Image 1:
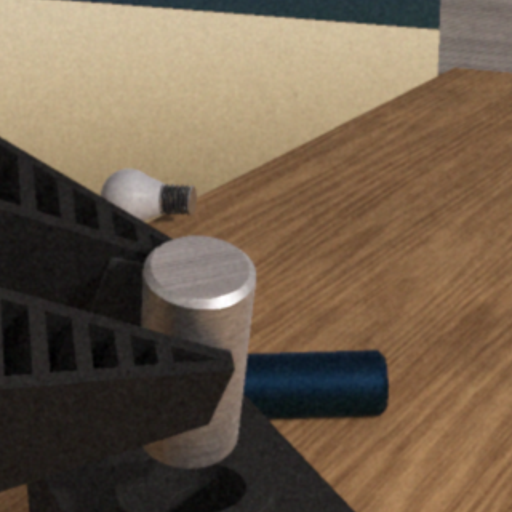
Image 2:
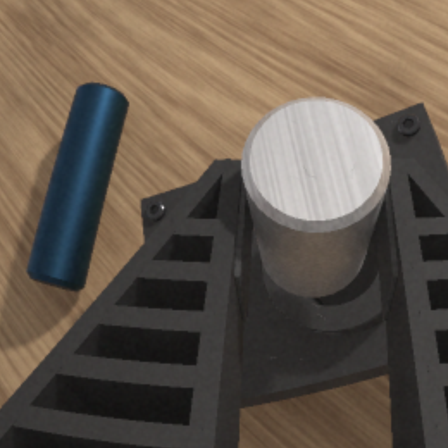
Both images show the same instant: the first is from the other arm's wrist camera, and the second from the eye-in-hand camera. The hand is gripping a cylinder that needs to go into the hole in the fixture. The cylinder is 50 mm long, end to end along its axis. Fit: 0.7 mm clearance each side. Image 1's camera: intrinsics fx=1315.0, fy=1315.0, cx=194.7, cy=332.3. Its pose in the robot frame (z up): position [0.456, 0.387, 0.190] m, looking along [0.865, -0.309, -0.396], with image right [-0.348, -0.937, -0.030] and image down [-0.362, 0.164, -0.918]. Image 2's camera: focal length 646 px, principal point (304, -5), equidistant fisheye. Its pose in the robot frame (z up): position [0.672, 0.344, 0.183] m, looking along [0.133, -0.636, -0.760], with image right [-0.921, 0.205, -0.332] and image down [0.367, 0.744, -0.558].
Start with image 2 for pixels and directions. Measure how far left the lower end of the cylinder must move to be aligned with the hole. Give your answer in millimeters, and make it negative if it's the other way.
-0.2
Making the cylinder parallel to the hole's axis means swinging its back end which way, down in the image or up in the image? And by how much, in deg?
down, 2 deg
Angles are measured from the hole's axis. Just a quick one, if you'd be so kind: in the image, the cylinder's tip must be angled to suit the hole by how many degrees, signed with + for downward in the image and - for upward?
-2°
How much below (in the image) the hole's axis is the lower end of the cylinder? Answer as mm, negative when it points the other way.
1.2
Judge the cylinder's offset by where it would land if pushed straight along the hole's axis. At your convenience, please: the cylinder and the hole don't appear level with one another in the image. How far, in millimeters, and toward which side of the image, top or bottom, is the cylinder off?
Toward the bottom, 1.2 mm
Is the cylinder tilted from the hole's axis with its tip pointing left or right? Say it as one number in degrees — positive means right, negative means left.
-19
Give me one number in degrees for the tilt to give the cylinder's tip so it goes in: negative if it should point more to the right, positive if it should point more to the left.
-19°
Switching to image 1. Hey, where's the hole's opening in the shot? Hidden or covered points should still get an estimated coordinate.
(194, 488)
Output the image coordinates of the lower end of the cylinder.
(187, 434)
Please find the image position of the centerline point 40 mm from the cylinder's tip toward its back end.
(197, 303)
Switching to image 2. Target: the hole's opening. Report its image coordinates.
(332, 256)
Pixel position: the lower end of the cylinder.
(312, 248)
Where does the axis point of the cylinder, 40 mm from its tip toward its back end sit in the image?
(315, 182)
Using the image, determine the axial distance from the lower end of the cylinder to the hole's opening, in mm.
14.0 mm
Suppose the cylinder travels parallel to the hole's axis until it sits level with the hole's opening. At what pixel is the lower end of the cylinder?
(331, 261)
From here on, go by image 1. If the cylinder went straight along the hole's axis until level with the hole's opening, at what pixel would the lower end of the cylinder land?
(189, 488)
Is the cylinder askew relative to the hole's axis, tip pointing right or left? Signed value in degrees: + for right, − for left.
-5
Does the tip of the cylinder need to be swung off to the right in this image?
Yes.
